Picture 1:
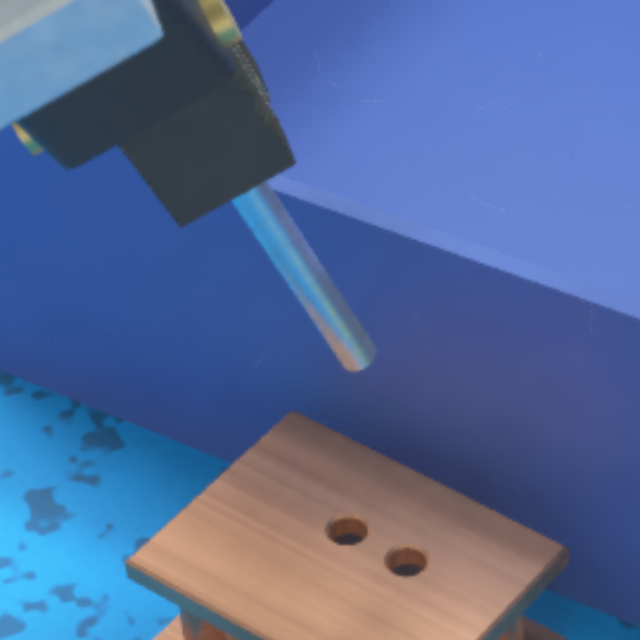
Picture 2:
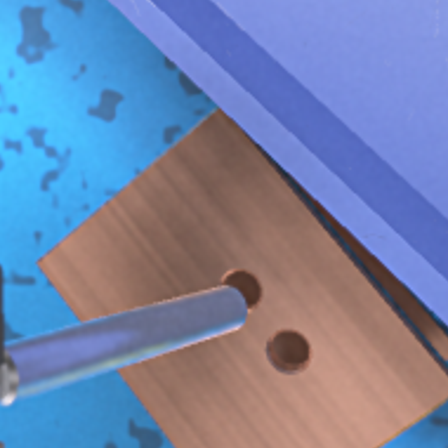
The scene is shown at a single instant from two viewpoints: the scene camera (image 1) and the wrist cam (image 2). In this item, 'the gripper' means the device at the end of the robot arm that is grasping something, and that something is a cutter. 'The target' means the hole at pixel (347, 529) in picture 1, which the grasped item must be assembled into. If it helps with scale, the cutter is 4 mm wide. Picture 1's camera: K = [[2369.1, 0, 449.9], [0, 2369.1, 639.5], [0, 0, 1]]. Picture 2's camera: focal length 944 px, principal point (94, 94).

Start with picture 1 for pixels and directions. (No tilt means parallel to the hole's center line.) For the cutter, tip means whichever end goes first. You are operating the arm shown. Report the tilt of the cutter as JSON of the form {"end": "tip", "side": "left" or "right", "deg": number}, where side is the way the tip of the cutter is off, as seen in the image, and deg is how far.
{"end": "tip", "side": "right", "deg": 22.4}
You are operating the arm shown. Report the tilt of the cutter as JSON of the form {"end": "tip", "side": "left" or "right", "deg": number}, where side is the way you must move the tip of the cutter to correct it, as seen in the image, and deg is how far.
{"end": "tip", "side": "left", "deg": 22.4}
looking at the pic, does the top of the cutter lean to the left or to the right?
left
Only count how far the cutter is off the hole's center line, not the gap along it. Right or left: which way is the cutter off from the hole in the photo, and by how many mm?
Right, 2.7 mm
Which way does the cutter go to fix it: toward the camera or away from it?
Toward the camera, 3.7 mm.
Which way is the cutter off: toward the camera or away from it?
Away from the camera, 3.7 mm.
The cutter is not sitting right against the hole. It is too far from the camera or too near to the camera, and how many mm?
Too far from the camera, by 3.7 mm.
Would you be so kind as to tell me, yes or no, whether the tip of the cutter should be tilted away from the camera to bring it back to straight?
No
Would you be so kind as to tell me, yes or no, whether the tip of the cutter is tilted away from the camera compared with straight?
Yes
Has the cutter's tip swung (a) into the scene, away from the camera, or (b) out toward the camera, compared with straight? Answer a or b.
a
